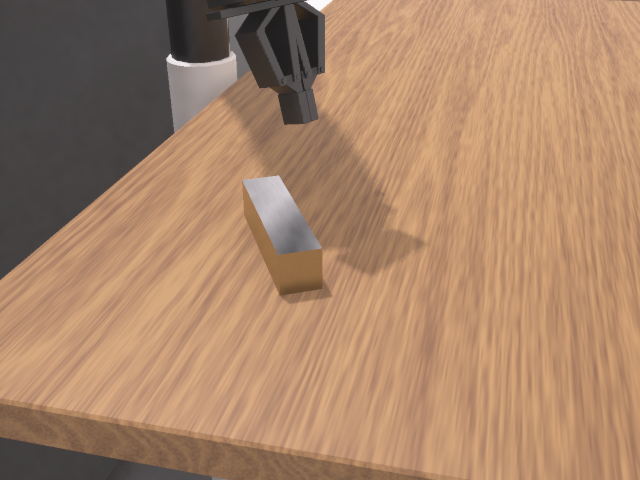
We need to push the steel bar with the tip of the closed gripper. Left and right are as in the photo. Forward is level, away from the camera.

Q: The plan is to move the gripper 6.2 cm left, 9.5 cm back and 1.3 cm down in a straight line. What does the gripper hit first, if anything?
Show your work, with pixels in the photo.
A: Path of the gripper's tip: [301, 121] to [209, 186]
Height above the table: 7.1 cm to 5.9 cm
Nothing is in the way.
Answer: Nothing
